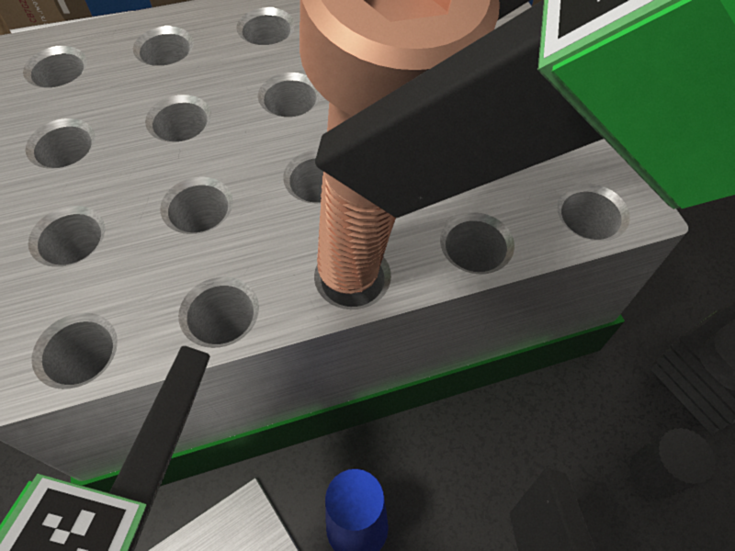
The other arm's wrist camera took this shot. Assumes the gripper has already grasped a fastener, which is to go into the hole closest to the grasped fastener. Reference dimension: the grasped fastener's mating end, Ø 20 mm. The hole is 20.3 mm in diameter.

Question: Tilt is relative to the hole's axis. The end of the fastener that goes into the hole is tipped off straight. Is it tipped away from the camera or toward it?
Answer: away
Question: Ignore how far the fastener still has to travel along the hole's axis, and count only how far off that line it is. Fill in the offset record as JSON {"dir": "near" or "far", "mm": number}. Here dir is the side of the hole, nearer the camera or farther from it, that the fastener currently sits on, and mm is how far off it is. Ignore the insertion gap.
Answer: {"dir": "far", "mm": 2}
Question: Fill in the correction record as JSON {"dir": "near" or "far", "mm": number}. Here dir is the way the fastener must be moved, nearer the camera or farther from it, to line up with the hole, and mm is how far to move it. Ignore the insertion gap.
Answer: {"dir": "near", "mm": 2}
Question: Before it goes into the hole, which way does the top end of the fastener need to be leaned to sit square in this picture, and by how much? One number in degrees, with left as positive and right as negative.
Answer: 6°
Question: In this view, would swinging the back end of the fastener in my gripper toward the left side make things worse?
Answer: No
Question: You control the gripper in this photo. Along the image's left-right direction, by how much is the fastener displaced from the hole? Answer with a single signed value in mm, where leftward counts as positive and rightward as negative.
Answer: +1 mm
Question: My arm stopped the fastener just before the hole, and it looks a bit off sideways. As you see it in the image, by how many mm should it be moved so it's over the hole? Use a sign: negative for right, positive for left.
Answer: -1 mm
